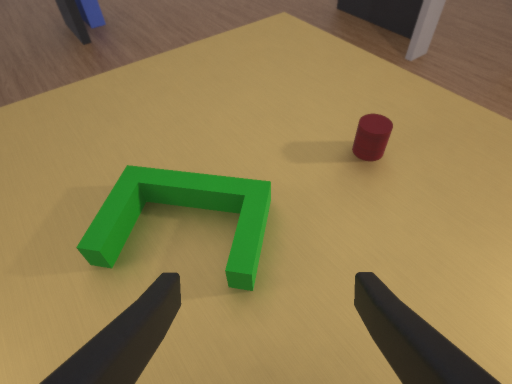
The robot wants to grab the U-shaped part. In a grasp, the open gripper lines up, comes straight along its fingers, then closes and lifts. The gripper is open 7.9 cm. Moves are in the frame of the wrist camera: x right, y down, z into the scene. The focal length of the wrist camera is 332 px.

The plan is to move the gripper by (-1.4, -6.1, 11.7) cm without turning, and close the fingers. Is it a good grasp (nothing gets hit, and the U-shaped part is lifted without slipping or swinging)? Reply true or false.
false

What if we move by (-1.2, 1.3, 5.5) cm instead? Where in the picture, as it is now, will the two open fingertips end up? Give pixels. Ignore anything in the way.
(181, 285) and (308, 285)

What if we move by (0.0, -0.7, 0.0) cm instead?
(180, 276) and (354, 275)

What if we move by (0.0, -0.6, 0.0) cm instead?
(180, 277) and (354, 276)

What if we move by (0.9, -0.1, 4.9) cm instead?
(213, 265) and (344, 265)

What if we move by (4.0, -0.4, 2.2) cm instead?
(266, 269) and (418, 269)

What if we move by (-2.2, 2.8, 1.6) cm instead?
(144, 337) and (301, 338)

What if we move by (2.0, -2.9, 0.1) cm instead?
(224, 226) and (398, 225)
